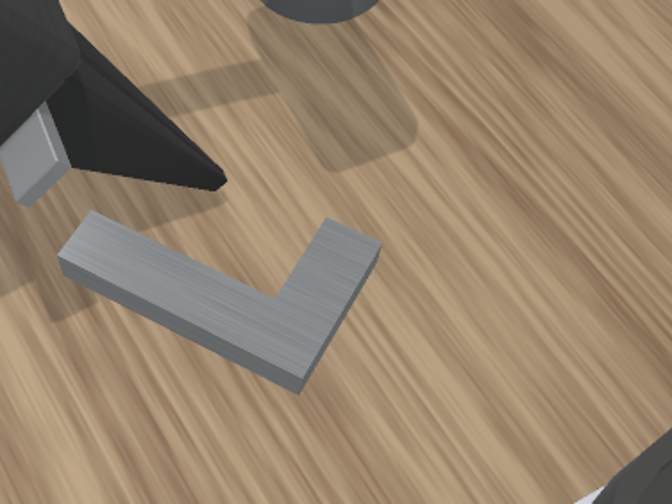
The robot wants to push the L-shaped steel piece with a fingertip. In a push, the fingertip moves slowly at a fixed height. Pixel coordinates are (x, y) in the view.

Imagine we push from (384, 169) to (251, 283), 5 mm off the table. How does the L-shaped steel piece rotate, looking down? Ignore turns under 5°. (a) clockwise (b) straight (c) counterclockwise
b
